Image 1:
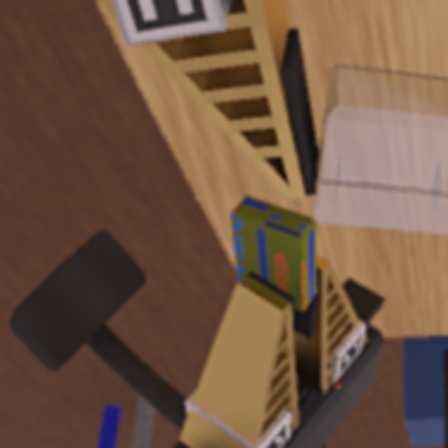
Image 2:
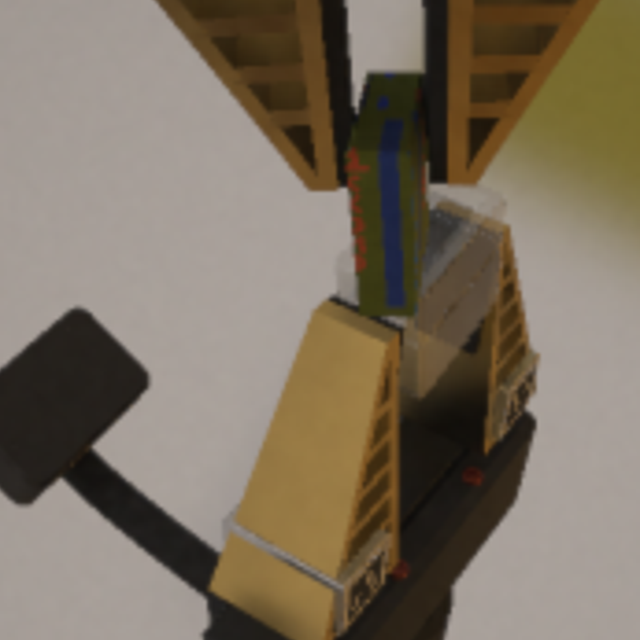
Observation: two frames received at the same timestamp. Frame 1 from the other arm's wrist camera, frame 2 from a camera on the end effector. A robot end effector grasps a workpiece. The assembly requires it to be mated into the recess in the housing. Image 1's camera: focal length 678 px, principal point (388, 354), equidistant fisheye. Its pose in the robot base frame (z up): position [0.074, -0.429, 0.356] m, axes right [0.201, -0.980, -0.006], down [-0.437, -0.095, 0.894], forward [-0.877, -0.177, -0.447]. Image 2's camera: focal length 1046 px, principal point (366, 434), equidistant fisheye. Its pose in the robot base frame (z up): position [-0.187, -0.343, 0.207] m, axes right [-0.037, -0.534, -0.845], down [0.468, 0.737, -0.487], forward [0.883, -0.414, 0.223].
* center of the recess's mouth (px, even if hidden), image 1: (383, 200)
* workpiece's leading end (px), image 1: (272, 213)
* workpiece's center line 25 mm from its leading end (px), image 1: (276, 281)
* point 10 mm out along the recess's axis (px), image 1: (376, 231)
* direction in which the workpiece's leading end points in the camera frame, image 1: [0.08, -0.61, -0.79]
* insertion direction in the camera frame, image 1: [0.16, -0.55, -0.82]
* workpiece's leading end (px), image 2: (395, 270)
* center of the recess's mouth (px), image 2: (422, 226)
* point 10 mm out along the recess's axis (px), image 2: (421, 186)
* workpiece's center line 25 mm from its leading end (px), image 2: (388, 131)
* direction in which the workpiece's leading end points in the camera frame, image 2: [0.06, 0.64, 0.77]
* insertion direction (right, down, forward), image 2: [0.05, 0.55, 0.83]
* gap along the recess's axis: 17.9 mm
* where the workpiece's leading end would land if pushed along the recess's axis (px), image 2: (398, 345)
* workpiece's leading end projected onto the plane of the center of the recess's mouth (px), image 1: (275, 160)
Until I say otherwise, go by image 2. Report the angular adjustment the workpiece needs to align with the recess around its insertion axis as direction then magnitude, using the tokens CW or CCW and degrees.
CW 26
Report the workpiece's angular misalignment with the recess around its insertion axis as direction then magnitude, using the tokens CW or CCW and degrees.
CCW 26
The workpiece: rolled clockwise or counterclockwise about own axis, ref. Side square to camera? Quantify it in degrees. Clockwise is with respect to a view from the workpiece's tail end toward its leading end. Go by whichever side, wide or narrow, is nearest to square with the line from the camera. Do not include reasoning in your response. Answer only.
clockwise, 8°
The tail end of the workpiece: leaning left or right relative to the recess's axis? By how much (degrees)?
left, 1°
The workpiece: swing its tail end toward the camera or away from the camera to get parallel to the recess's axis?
toward
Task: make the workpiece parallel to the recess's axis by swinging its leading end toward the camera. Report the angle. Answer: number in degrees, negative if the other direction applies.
-6
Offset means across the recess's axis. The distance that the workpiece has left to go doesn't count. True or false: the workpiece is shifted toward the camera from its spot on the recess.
True
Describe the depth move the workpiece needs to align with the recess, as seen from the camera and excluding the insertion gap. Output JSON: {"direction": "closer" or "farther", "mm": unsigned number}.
{"direction": "farther", "mm": 27.2}
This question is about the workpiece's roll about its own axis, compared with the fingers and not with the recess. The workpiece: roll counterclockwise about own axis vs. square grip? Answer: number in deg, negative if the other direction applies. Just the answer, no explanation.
-7
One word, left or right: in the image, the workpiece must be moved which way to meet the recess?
right
